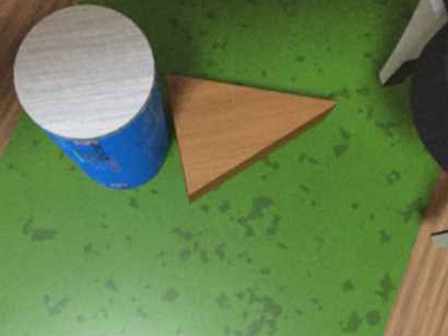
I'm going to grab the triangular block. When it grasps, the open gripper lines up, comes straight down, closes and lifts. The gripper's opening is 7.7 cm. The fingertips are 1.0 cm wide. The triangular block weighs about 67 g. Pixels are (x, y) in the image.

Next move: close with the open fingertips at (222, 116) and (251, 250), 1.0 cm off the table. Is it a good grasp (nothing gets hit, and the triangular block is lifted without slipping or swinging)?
No.
